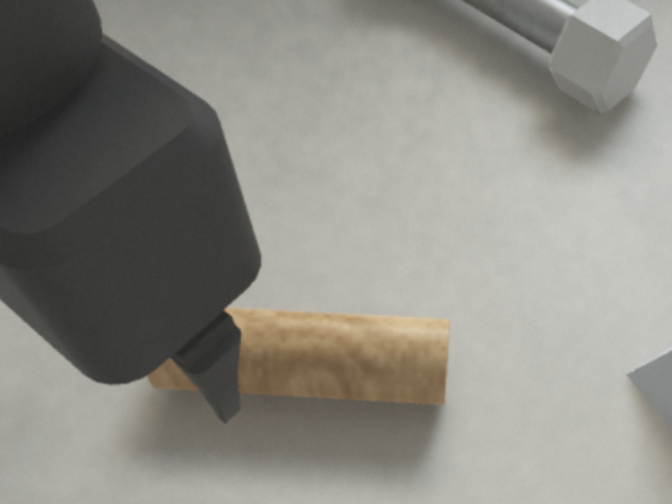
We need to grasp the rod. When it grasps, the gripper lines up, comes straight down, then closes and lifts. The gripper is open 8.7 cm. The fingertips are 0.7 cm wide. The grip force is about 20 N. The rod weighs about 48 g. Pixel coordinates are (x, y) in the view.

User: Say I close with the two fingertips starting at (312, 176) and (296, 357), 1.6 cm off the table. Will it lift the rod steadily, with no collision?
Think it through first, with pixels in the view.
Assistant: Way in: a finger hits the rod at (300, 338).
Answer: No
